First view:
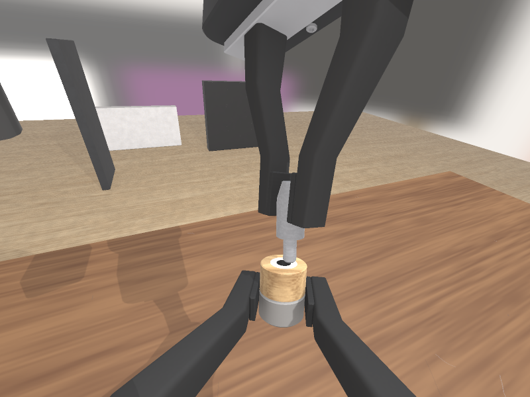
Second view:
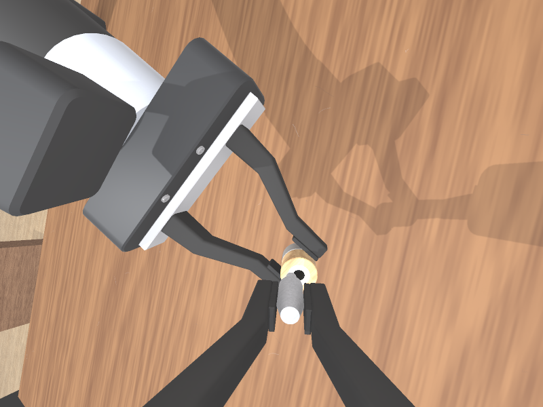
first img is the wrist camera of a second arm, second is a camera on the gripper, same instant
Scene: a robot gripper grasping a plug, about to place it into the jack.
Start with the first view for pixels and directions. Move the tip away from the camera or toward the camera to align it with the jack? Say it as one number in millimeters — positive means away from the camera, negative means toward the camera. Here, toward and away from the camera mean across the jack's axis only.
3.3
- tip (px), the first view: (289, 261)
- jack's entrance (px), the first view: (283, 262)
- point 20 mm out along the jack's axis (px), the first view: (286, 217)
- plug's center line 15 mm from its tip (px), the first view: (290, 226)
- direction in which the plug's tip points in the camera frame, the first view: [-0.01, 0.99, 0.15]
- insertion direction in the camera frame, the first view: [-0.04, 0.99, 0.13]
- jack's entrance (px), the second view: (298, 275)
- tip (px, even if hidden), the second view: (291, 276)
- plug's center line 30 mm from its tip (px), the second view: (290, 310)
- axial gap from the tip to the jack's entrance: 2.4 mm
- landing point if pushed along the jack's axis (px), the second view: (291, 274)
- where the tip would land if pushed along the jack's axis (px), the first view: (289, 266)
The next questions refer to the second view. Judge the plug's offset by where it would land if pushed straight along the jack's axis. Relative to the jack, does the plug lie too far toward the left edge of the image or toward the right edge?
It lies too far toward the left edge.
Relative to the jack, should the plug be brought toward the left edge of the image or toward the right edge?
It should be brought toward the right edge.
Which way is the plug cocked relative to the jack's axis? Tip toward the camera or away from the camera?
away
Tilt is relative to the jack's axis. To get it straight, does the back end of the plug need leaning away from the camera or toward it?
Away from the camera
